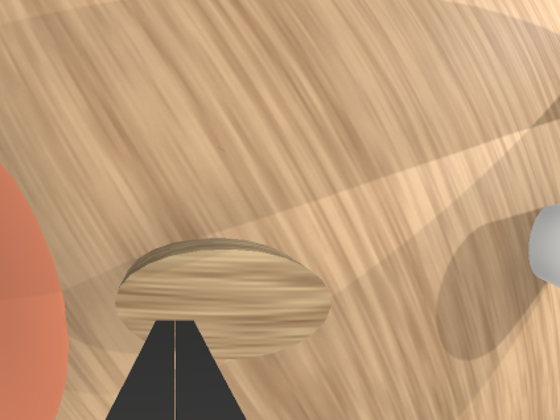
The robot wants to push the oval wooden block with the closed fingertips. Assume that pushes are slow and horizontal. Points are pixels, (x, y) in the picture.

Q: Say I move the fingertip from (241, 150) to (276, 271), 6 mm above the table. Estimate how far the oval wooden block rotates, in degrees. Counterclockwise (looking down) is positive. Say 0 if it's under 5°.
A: -37
